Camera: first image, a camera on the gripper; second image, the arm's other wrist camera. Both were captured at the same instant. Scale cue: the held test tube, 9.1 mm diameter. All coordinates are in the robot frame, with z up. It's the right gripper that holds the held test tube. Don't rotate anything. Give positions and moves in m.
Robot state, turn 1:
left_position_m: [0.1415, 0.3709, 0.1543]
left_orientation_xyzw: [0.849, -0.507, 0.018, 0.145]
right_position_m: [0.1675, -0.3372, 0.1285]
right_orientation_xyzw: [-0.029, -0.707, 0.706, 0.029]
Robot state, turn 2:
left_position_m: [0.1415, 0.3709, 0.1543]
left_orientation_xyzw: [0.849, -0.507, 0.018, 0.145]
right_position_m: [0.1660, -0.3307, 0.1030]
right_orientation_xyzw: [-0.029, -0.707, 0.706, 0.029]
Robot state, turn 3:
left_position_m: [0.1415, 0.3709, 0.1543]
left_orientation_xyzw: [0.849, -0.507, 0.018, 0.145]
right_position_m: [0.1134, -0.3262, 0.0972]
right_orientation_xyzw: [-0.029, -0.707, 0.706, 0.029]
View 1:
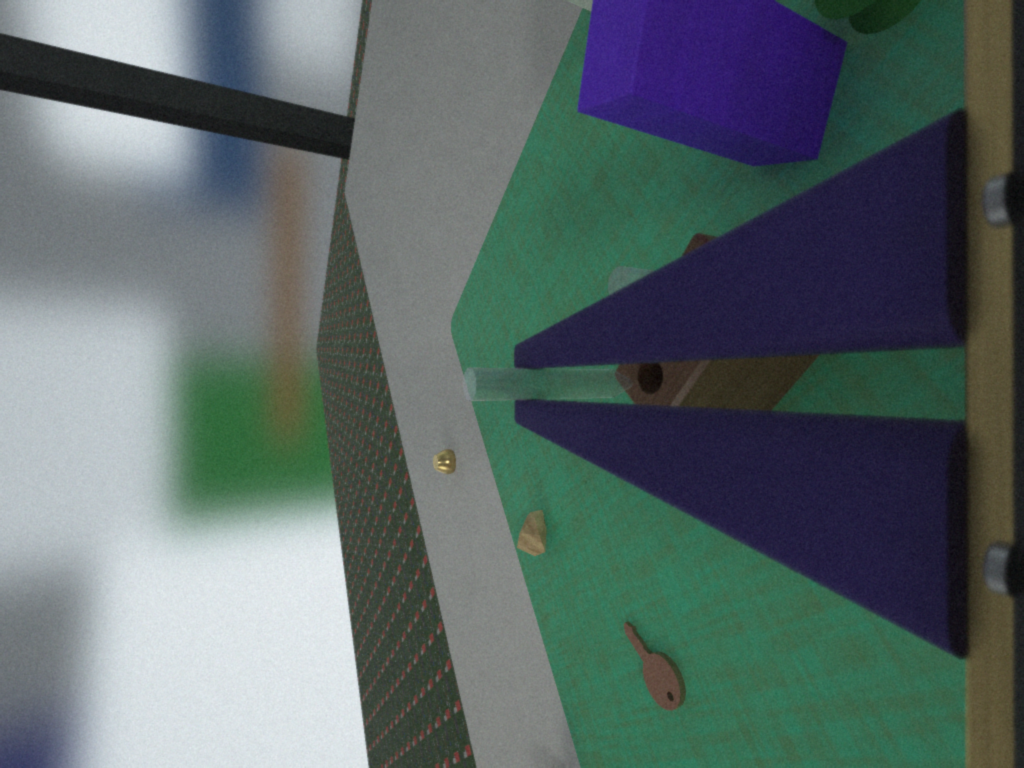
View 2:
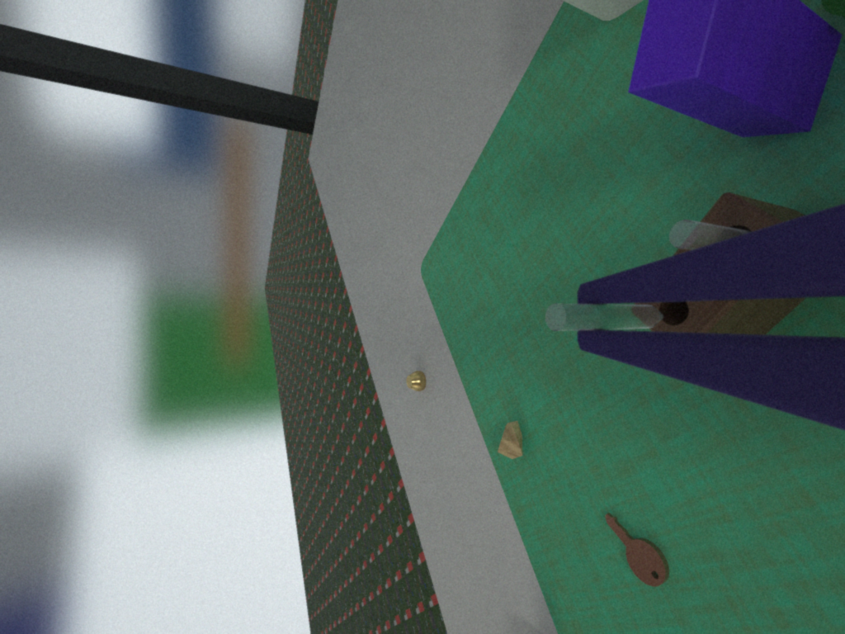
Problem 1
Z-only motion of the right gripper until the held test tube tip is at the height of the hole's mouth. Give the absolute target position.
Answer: [0.1134, -0.3262, 0.0893]

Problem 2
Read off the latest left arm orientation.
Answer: [0.849, -0.507, 0.018, 0.145]
